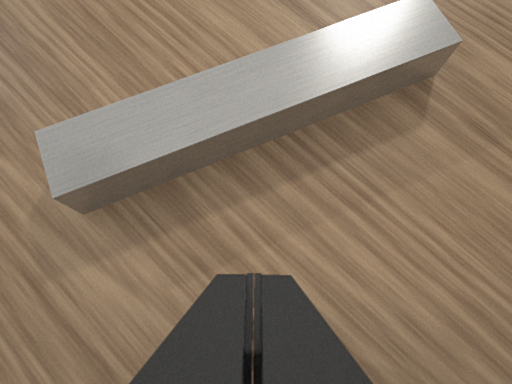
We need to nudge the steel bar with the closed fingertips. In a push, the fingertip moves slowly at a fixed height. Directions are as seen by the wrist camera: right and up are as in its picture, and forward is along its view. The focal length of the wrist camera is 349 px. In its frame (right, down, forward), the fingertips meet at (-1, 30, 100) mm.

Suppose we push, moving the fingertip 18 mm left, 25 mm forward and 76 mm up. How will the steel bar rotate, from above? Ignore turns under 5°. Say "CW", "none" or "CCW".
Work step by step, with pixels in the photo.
The push goes from (253, 295) to (202, 64).
In the photo, it goes mostly up.
The center of mass is at (259, 100). Projected to the push's height, it's at (259, 93).
The push's line passes left of the center of mass.
Pushing up, left of the center of mass, turns it clockwise.
Answer: CW
